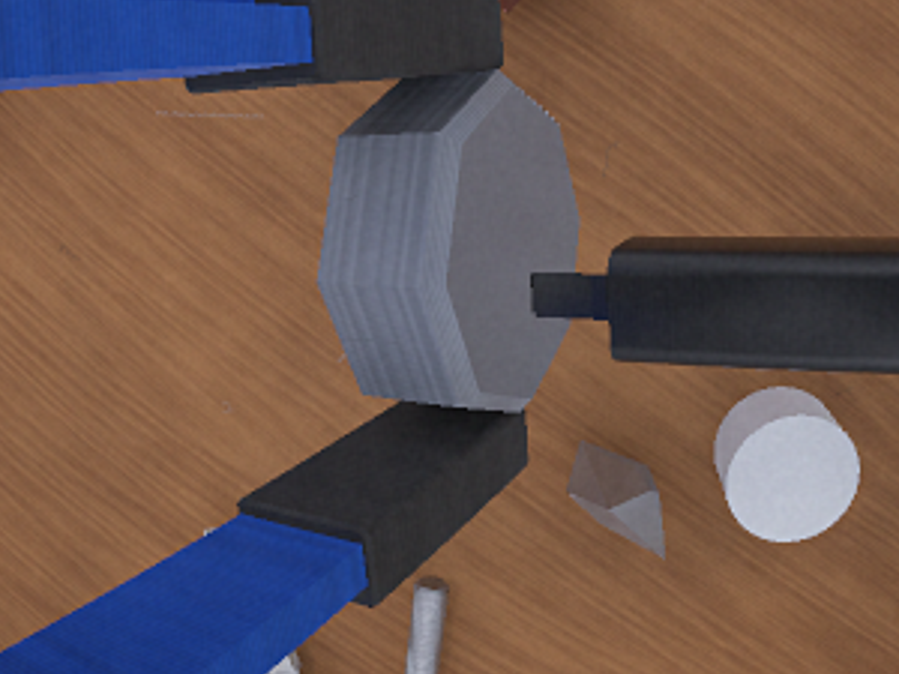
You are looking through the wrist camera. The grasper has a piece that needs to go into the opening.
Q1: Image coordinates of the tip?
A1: (534, 293)

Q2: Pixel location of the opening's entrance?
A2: (533, 293)

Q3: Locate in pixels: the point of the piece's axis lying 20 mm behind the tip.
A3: (713, 300)

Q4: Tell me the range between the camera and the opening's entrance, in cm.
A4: 12.0 cm

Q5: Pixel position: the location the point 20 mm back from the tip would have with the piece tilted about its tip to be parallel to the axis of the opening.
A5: (712, 300)

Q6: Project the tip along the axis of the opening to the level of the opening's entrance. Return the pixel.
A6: (468, 290)

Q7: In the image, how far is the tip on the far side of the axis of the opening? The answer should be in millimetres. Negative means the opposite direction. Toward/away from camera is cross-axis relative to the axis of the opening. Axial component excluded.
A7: -18.6

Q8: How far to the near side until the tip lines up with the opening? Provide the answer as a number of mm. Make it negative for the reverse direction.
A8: -18.6

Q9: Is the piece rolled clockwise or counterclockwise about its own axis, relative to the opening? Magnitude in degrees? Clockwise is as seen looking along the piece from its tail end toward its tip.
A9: Unclear from this view: probably between 25.0° clockwise and 5.0° counterclockwise. A closer look or another angle would help.

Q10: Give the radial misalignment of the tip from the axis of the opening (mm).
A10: 18.6 mm
